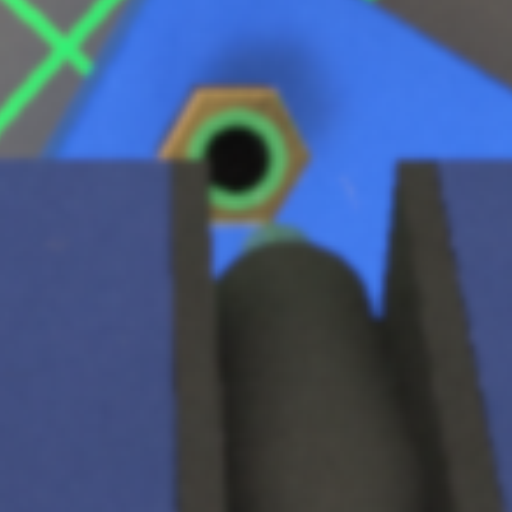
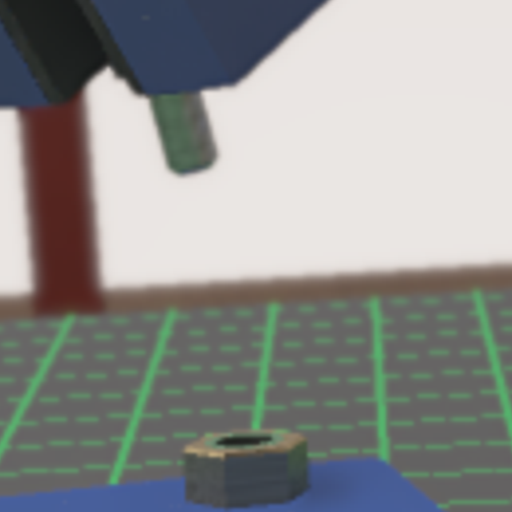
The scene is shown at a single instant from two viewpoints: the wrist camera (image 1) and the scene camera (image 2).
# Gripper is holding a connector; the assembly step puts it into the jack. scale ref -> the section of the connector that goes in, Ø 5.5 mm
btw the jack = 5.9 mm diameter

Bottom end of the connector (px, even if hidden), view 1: (276, 256)
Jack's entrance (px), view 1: (236, 159)
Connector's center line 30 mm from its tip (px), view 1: (313, 456)
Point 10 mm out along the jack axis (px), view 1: (254, 176)
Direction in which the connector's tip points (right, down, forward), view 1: [0.00, -0.42, 0.91]
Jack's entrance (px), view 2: (244, 440)
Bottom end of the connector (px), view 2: (195, 171)
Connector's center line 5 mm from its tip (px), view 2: (182, 122)
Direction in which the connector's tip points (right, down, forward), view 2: [0.25, 0.93, 0.25]
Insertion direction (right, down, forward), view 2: [0.06, 0.98, 0.19]
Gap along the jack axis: 27.8 mm
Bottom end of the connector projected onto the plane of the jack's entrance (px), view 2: (216, 445)
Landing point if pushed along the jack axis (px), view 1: (224, 195)

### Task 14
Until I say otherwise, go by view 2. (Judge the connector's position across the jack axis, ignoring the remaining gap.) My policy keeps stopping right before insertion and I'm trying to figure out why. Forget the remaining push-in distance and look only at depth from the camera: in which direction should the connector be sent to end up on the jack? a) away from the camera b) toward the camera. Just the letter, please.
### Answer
a

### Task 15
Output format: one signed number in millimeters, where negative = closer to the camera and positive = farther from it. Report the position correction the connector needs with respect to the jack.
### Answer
1.2

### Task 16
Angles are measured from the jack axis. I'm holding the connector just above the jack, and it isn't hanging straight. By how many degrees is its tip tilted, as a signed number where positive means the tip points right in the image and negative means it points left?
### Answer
11°

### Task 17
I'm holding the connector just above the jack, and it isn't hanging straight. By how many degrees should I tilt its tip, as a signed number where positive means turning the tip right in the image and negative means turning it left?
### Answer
-11°
